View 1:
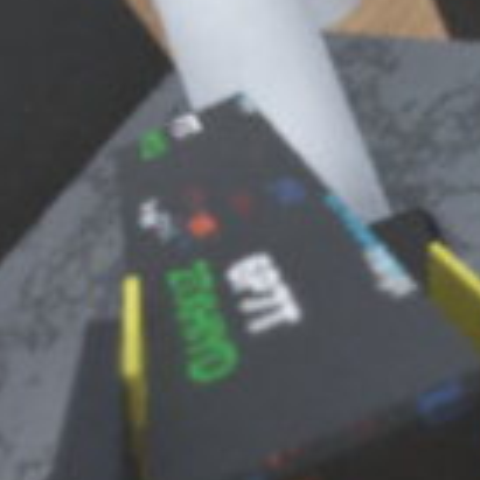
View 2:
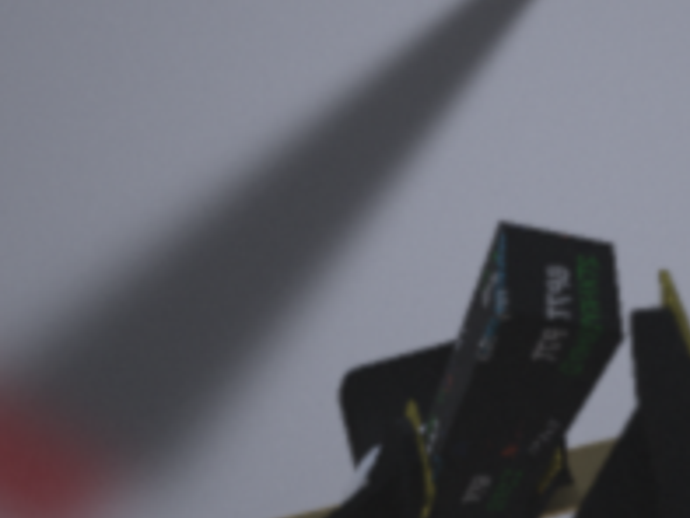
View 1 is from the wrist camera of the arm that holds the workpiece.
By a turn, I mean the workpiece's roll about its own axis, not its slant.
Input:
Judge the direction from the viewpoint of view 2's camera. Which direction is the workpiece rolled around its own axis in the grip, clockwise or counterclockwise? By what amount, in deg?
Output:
19° clockwise

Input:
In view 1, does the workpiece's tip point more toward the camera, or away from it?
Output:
away

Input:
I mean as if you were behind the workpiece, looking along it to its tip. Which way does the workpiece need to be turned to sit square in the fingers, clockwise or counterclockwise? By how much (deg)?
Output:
19° clockwise

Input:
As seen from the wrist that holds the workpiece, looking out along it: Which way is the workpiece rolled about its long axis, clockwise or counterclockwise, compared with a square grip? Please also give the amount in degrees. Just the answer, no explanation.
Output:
19° counterclockwise
